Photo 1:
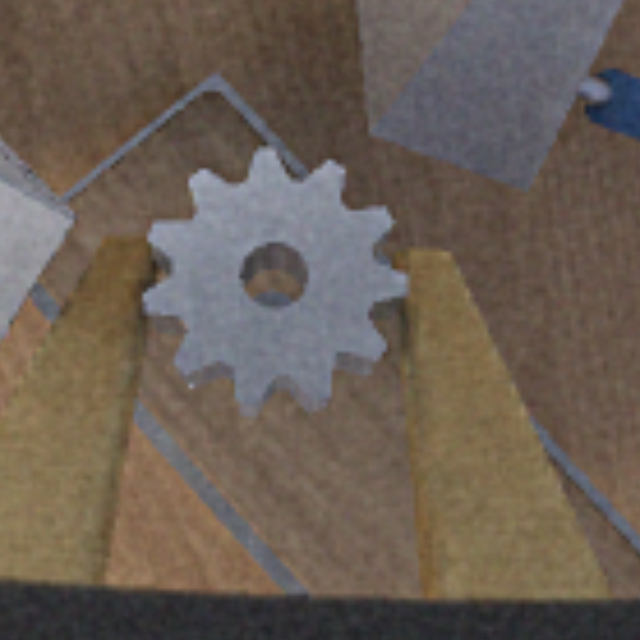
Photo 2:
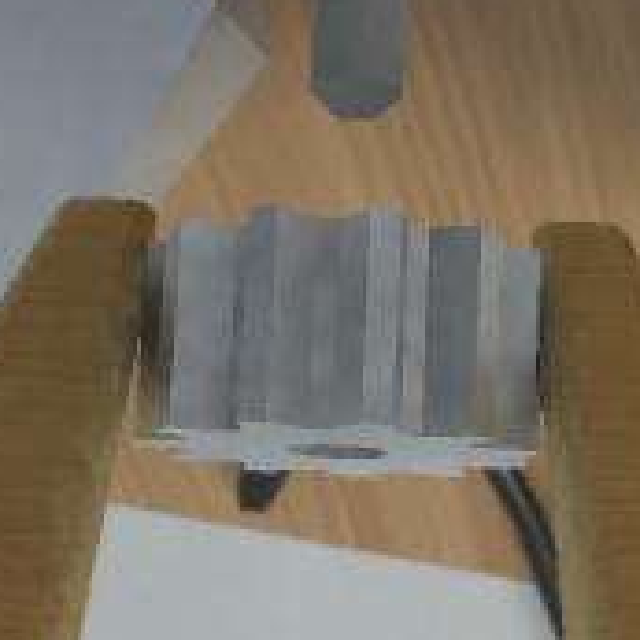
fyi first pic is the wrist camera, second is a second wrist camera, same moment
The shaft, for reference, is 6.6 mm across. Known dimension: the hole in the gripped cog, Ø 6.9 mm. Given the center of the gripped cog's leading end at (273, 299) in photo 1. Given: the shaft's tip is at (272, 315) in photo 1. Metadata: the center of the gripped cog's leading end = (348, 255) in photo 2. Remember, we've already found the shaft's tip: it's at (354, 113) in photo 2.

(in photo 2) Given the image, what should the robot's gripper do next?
It's lined up and straight, so slide it straight on.
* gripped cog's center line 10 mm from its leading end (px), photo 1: (274, 282)
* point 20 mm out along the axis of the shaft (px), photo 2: (341, 398)
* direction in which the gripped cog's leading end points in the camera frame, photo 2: [0.03, -0.97, 0.23]
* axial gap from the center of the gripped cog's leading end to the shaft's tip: 10.1 mm
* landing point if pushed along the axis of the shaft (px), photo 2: (354, 114)
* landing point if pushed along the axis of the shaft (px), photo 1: (272, 314)
